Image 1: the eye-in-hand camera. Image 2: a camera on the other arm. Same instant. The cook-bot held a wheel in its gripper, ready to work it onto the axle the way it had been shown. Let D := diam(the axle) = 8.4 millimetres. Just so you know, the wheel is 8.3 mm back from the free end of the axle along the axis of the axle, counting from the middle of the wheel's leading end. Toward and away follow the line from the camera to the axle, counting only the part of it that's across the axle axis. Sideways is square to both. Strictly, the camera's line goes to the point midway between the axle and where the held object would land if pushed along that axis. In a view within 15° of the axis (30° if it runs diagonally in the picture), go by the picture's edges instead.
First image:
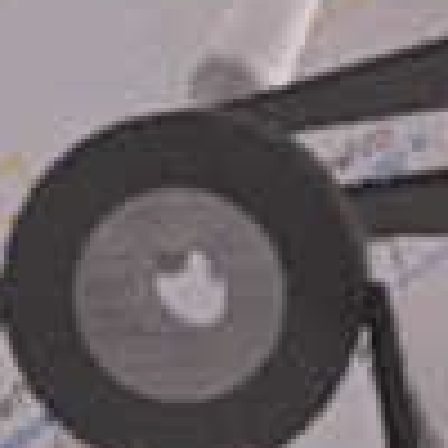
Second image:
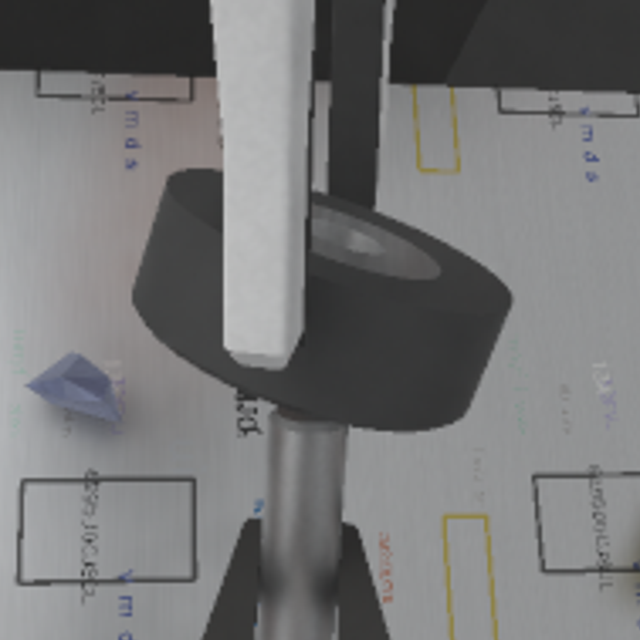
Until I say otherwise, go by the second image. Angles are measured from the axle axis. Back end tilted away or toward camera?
toward

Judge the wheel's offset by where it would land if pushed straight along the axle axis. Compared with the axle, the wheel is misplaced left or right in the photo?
Left

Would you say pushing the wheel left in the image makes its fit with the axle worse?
Yes

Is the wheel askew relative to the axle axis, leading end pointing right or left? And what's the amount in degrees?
Left, 16°

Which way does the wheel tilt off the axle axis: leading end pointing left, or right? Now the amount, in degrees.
Left, 16°

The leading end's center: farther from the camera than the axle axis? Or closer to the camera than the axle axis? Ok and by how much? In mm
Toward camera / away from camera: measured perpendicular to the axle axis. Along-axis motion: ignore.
Closer, 5 mm

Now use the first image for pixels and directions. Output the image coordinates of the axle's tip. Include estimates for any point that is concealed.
(162, 242)

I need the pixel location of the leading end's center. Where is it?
(199, 279)

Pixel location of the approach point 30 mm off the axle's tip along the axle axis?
(101, 369)

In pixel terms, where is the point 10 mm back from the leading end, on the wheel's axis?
(182, 292)

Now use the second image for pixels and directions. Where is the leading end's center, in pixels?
(300, 348)

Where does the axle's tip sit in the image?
(308, 411)

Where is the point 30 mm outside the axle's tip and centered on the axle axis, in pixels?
(326, 121)

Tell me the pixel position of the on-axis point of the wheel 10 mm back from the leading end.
(334, 255)

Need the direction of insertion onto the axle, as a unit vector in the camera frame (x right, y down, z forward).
[-0.05, 0.96, 0.26]

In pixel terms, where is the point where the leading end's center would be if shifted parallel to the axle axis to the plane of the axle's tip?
(295, 428)

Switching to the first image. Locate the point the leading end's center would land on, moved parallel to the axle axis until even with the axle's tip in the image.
(212, 247)

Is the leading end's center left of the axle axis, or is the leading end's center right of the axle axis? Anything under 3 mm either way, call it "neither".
Right
